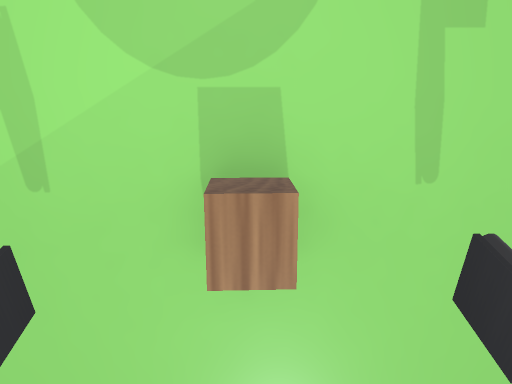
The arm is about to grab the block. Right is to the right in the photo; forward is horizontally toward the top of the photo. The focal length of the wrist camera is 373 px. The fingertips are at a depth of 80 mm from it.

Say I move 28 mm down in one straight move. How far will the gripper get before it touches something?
About 19 mm
